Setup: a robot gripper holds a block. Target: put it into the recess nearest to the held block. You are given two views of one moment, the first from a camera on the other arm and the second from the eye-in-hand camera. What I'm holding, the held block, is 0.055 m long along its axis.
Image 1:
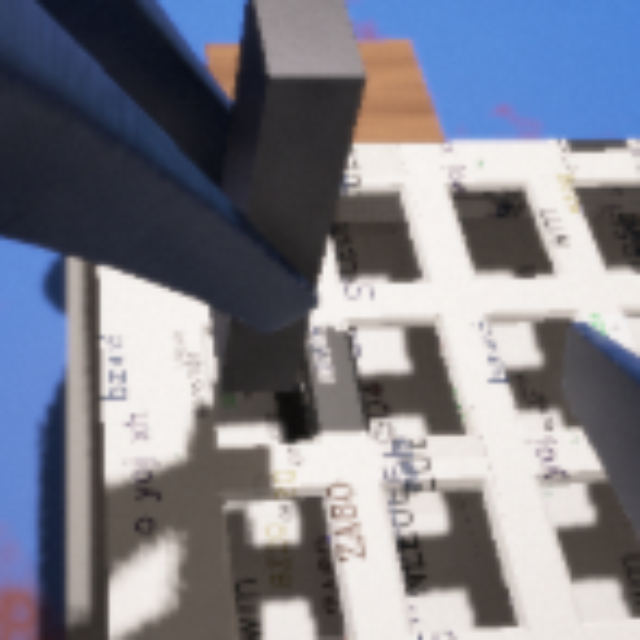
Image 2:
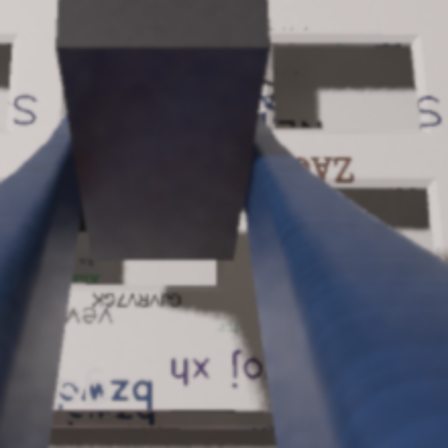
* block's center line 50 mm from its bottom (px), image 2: [162, 23]
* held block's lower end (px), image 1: [248, 341]
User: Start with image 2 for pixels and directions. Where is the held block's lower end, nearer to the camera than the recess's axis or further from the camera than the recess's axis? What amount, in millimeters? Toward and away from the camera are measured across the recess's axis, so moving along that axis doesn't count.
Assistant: nearer, 3 mm
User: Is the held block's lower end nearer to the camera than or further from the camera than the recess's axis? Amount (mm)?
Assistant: nearer, 3 mm
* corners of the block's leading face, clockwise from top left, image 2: [94, 183], [231, 183], [233, 260], [92, 260]
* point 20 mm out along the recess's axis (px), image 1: [269, 296]
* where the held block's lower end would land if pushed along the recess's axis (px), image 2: [163, 253]
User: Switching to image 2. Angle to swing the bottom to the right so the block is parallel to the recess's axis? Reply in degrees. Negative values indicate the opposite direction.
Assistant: 1
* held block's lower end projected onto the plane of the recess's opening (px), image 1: [242, 401]
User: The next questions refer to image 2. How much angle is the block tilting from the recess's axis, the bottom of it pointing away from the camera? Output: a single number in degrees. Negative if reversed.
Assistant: -2
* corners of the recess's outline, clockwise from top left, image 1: [206, 328], [295, 325], [314, 438], [218, 443]
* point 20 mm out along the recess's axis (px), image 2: [134, 184]
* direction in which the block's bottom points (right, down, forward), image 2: [0.00, 0.49, 0.87]
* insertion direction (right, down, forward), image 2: [0.01, 0.45, 0.89]
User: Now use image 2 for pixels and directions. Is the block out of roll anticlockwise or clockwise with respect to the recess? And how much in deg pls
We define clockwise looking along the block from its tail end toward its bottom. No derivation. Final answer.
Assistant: 0°
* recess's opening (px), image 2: [138, 232]
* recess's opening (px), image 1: [258, 381]
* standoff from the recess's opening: 15 mm
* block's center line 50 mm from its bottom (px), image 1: [299, 60]
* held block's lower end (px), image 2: [162, 221]
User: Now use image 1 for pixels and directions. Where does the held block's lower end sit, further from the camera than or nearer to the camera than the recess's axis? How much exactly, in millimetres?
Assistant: nearer, 4 mm
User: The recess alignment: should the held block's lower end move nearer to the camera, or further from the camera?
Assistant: further
